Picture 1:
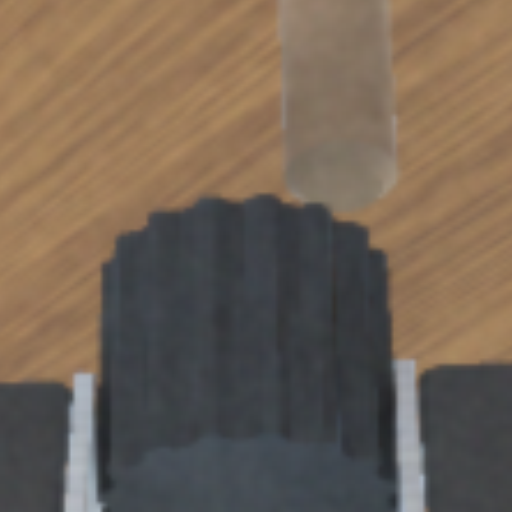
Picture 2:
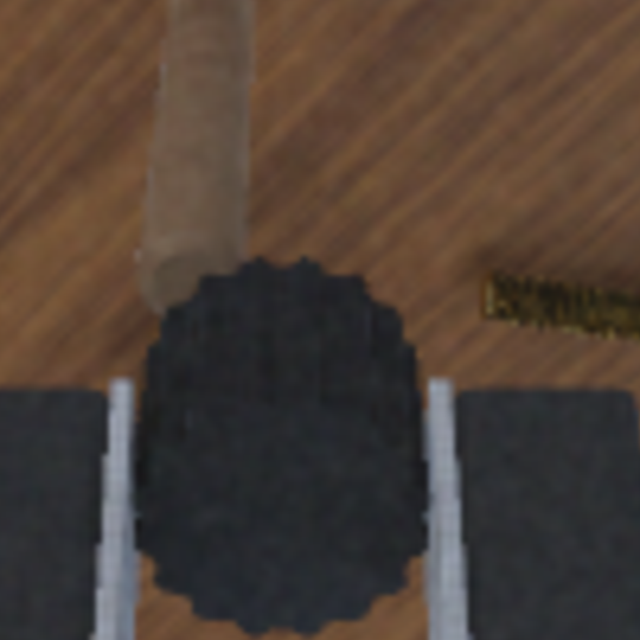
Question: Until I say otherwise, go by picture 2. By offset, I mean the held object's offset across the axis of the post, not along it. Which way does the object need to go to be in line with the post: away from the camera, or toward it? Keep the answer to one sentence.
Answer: It needs to go toward the camera.
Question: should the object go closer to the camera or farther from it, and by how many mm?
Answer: closer to the camera, 2 mm
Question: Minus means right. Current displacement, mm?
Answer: -6 mm
